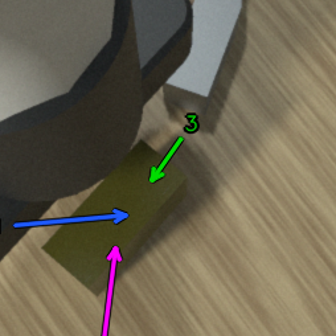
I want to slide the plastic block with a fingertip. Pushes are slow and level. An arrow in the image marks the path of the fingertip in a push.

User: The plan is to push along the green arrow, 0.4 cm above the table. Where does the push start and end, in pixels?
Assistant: From [181, 138] to [152, 180]

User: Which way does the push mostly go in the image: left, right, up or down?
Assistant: down

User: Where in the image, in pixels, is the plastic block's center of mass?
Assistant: [118, 220]

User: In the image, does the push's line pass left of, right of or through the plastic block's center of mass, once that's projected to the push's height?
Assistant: Through it

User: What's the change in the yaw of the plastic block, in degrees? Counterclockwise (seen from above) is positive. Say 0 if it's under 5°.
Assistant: 0
